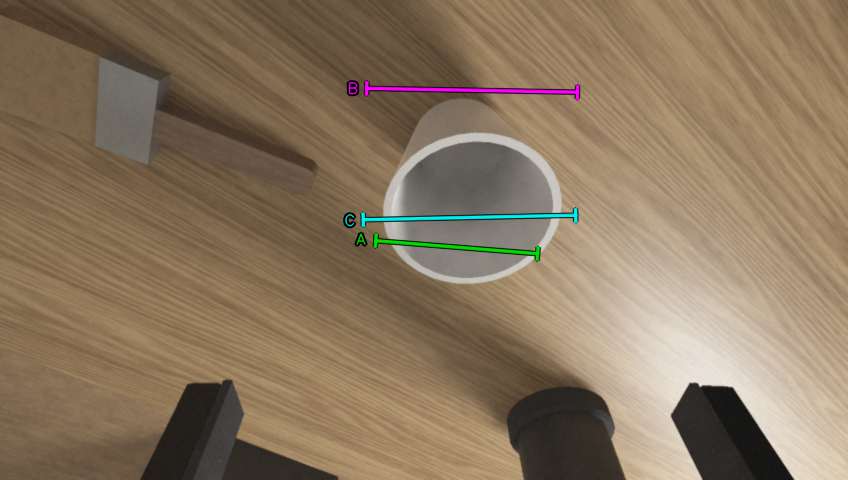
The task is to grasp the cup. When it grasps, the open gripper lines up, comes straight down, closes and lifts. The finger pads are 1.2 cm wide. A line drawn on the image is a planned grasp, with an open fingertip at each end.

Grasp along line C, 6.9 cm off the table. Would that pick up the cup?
Yes.
